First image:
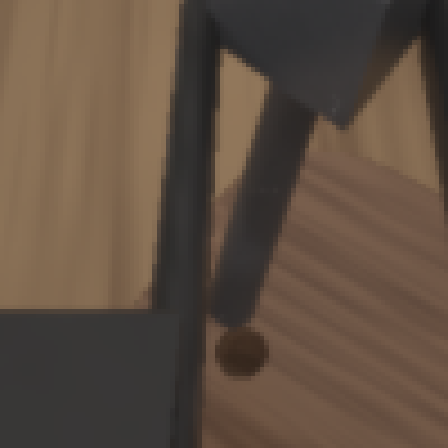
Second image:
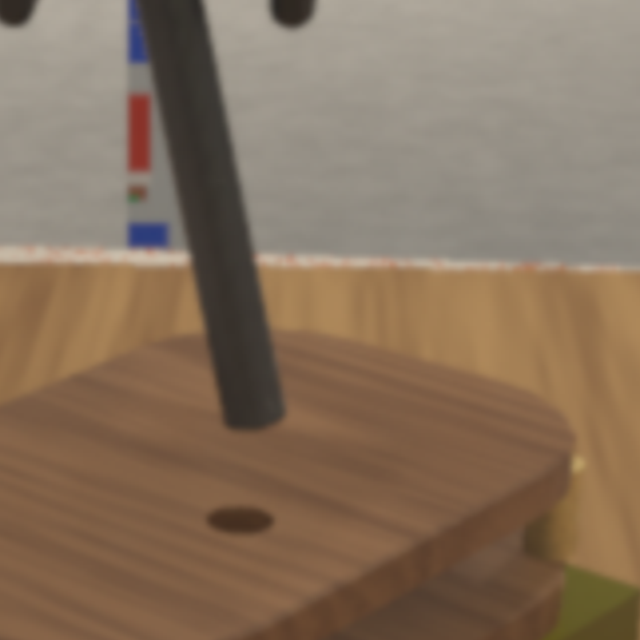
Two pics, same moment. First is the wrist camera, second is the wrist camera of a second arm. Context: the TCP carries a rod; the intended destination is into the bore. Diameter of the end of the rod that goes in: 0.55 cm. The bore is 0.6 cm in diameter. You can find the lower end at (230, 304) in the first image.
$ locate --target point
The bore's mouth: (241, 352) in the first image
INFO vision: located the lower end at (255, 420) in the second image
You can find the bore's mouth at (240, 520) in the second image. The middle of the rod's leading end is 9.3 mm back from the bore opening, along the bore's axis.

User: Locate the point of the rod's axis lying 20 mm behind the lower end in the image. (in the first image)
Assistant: (268, 182)

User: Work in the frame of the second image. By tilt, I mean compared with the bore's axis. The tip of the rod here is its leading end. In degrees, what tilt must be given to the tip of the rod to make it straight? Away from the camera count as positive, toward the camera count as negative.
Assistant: +2°

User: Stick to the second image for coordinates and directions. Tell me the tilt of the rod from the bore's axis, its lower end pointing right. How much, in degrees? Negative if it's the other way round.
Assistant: 12

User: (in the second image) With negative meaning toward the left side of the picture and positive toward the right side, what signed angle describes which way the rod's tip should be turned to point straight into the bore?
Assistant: -12°

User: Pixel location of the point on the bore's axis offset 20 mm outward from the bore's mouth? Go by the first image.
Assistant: (239, 232)

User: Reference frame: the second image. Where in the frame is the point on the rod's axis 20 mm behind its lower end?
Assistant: (211, 202)

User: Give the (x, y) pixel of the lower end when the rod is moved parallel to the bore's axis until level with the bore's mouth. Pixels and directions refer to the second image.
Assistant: (253, 517)

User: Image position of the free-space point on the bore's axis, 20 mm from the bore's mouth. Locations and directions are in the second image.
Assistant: (244, 306)

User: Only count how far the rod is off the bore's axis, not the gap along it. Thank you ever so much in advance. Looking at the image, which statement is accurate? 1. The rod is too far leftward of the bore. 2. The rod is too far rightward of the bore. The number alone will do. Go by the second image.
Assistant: 2

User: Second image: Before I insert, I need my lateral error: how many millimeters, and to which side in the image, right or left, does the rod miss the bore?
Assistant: 1.2 mm, right

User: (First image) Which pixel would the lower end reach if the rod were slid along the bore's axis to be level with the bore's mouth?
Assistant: (231, 358)

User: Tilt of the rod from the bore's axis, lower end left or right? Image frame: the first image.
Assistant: left
